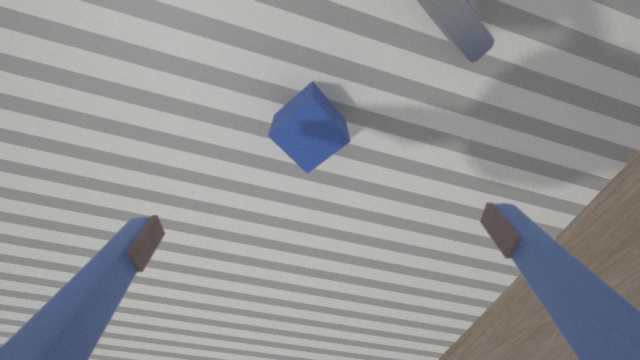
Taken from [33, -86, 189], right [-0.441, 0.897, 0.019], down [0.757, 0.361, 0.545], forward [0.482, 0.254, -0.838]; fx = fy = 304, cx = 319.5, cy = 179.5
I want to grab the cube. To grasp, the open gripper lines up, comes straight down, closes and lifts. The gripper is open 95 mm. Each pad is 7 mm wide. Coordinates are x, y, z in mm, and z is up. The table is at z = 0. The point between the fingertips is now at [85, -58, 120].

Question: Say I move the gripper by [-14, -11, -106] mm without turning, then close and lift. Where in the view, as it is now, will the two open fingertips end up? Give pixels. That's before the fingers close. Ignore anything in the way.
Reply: [225, 73] and [395, 66]

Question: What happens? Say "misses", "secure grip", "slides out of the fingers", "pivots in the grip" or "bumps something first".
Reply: misses

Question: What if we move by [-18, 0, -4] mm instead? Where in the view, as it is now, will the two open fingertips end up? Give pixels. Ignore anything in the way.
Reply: [180, 169] and [520, 156]

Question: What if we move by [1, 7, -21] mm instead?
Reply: [206, 193] and [468, 183]
